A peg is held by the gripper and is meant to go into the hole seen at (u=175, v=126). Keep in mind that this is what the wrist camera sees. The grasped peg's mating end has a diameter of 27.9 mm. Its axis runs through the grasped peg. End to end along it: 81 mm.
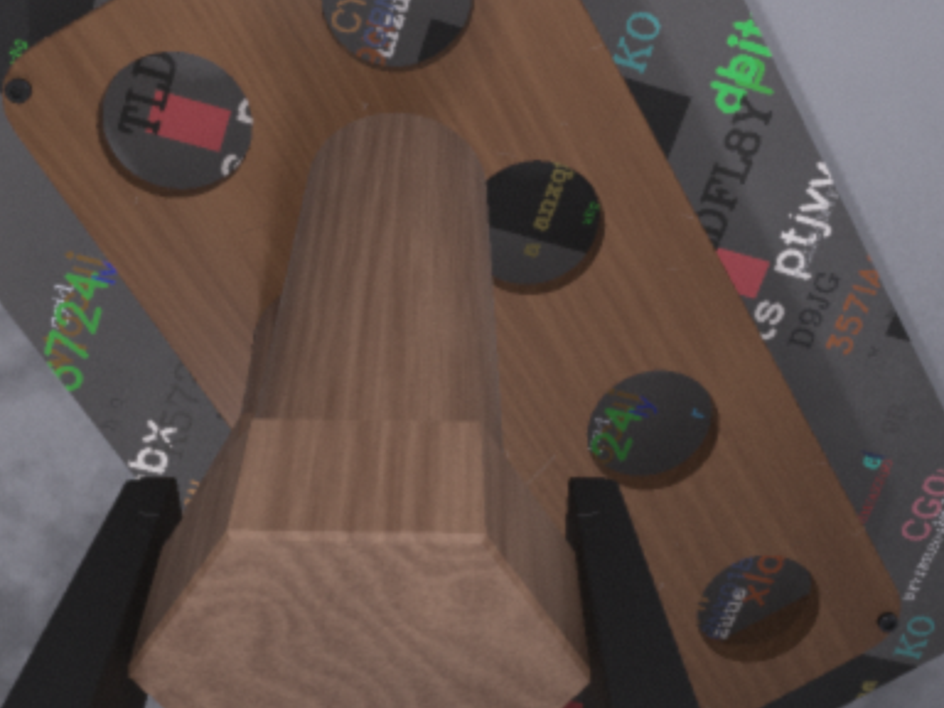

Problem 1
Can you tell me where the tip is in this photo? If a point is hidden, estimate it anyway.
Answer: (397, 184)
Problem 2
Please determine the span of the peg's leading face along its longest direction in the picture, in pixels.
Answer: 151
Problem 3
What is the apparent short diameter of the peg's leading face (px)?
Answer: 127
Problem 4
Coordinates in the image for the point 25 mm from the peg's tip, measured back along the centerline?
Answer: (390, 283)
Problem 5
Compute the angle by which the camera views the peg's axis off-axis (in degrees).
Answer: 33
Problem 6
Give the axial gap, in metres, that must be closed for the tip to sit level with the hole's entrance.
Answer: 0.0338 m
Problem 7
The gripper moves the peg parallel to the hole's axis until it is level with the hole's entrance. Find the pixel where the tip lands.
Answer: (389, 122)
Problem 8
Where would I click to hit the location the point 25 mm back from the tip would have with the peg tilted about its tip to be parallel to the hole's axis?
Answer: (405, 248)
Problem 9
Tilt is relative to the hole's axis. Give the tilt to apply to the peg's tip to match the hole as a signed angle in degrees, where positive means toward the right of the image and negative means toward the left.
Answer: -2°
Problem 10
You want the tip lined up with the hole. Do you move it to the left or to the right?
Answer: left
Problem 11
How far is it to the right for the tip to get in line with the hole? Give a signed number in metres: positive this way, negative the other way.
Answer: -0.0388
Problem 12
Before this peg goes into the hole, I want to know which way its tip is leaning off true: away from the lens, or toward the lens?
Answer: Toward the lens
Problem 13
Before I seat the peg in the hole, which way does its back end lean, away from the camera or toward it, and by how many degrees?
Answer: Away from the camera, by 13 degrees.
